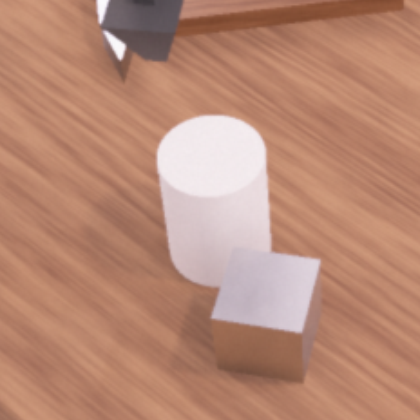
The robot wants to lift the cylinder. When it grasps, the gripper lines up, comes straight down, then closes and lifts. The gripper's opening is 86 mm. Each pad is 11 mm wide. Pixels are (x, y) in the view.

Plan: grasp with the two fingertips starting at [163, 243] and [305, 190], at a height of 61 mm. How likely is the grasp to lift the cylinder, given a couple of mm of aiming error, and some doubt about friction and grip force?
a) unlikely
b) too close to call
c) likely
b
